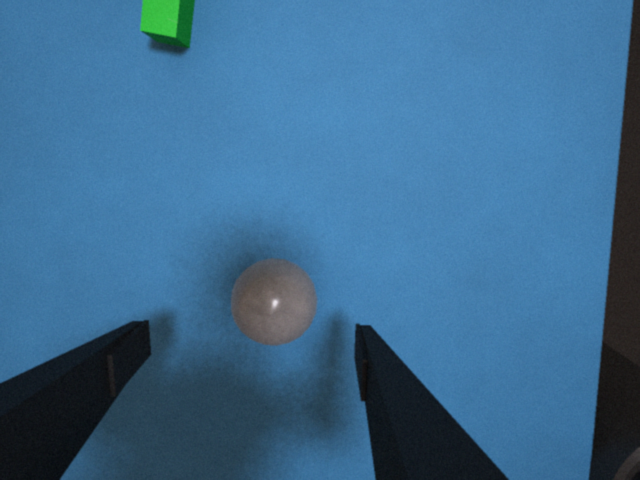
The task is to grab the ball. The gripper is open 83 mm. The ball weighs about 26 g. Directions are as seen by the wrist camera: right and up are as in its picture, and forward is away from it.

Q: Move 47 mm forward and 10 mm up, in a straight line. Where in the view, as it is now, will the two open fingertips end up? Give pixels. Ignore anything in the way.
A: (187, 296) and (347, 299)

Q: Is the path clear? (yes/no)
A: yes
